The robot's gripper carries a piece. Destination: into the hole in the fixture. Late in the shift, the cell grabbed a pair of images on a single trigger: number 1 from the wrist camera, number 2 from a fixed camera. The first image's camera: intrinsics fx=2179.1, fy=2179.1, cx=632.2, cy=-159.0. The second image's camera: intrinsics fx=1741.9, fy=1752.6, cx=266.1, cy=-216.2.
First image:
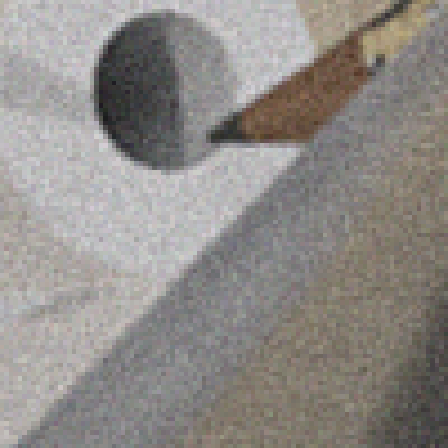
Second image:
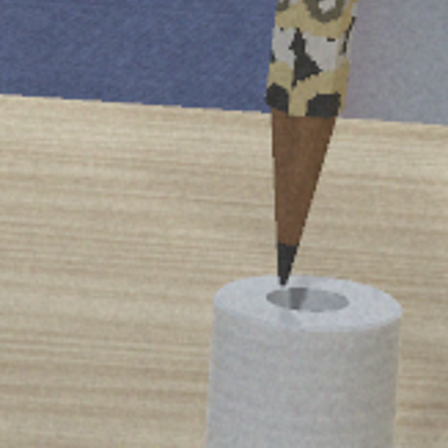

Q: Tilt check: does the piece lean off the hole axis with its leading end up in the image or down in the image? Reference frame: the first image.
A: Down

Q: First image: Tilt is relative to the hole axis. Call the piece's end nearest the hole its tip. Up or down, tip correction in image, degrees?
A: Up 3°

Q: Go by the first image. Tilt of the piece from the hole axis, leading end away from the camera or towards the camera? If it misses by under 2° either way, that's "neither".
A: Towards

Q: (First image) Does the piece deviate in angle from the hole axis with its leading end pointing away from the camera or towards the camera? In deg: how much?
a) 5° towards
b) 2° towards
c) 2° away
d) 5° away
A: a

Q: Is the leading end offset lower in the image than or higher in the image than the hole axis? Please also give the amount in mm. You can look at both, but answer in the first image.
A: Lower, 3 mm

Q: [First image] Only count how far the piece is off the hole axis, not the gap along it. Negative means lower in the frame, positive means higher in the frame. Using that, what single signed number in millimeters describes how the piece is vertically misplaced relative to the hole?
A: -3 mm

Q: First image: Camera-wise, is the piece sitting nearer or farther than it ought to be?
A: farther

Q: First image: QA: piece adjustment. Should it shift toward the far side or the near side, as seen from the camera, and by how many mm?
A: Near side, 1 mm
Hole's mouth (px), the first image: (166, 90)
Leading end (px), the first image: (211, 137)
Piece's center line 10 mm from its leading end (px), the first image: (312, 105)
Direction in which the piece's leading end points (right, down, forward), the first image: [-0.68, 0.26, 0.68]
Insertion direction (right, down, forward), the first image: [-0.63, 0.21, 0.75]
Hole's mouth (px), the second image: (307, 299)
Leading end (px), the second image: (282, 284)
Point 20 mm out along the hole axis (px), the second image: (318, 121)
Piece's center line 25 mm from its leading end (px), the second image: (309, 64)
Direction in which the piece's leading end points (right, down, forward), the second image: [-0.12, 0.99, 0.07]
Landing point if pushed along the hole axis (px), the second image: (281, 302)
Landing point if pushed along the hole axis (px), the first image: (195, 140)
